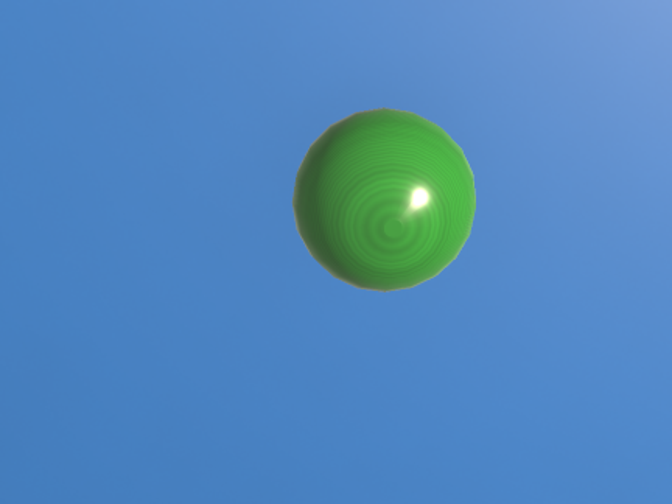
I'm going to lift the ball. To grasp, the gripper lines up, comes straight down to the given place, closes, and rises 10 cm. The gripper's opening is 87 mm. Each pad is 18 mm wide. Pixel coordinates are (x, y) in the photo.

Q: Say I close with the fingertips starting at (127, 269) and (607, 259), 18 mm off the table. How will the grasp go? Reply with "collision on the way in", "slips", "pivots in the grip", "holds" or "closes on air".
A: holds
